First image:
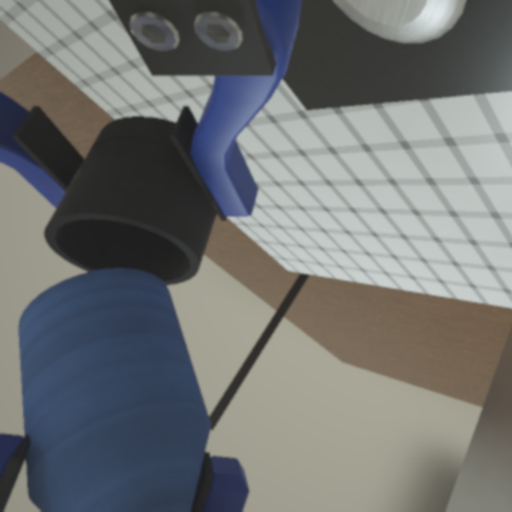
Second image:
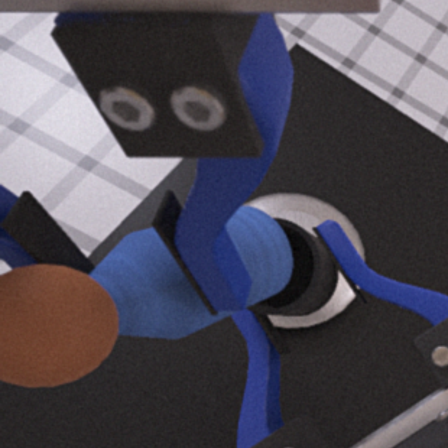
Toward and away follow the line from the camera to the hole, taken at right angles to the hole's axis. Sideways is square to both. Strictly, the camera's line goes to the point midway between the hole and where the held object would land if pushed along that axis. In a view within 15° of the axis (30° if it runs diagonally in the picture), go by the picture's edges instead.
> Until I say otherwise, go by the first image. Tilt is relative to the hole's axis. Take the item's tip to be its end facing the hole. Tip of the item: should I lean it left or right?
Right.
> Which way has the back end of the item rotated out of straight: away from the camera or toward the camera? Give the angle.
Toward the camera, 25°
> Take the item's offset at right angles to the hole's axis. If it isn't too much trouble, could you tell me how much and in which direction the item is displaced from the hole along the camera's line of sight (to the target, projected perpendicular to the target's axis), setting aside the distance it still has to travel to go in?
2.5 mm away from the camera
